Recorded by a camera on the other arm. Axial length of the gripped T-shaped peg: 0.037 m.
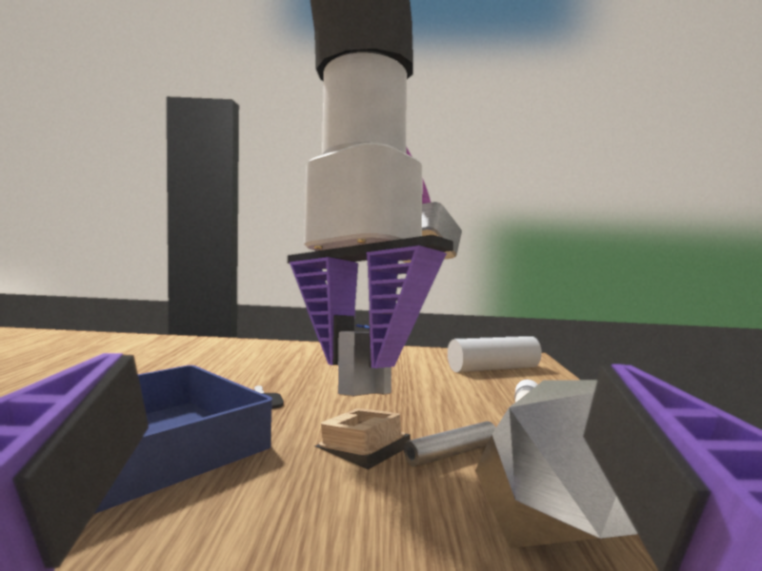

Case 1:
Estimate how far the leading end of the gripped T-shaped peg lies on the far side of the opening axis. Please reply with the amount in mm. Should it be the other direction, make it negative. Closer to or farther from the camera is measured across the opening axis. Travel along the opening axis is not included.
-3.9
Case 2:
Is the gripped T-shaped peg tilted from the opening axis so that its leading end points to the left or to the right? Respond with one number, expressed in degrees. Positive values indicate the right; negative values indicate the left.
-6
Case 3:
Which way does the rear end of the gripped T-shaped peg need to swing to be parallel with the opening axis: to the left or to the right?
Left
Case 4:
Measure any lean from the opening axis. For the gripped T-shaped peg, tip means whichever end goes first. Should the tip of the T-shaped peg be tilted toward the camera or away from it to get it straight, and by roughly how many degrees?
Away from the camera, 6°
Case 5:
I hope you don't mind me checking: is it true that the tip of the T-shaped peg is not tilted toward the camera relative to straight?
No
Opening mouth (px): (360, 418)
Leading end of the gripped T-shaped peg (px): (360, 394)
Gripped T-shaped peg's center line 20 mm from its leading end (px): (360, 360)
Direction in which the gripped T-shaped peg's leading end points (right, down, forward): [-0.01, 1.00, -0.09]
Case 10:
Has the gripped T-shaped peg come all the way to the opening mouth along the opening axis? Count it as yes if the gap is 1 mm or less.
No
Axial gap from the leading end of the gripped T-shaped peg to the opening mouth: 15.5 mm
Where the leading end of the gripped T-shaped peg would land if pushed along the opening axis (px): (362, 419)
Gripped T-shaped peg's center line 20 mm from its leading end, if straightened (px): (357, 360)
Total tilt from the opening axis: 9°
